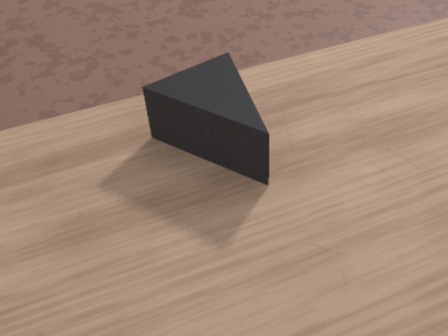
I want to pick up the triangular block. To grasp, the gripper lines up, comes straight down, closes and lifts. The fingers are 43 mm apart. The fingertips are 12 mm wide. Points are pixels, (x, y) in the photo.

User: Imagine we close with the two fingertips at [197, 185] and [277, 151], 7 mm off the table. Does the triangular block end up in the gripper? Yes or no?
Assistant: Yes
